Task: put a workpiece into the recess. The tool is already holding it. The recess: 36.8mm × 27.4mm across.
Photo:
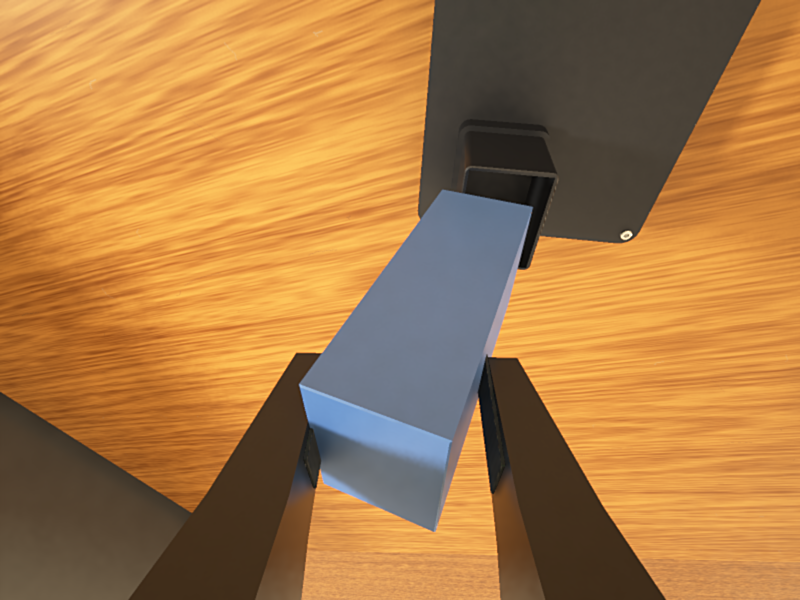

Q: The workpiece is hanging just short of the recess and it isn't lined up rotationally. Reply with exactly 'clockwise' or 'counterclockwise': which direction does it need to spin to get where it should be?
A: clockwise
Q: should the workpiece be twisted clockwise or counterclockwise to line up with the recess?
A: clockwise
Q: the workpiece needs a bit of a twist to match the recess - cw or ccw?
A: cw
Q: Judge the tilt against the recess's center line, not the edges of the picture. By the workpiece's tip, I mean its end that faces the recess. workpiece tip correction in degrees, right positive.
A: -15
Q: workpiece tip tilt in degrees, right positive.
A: 15
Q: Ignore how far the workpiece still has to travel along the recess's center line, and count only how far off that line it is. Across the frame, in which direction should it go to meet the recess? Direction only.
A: right
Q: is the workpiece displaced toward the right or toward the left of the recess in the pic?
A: toward the left
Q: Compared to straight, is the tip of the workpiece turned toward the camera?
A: No
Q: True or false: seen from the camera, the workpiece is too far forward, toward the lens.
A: True
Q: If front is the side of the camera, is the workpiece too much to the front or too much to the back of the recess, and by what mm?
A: Too much to the front, 3.0 mm.
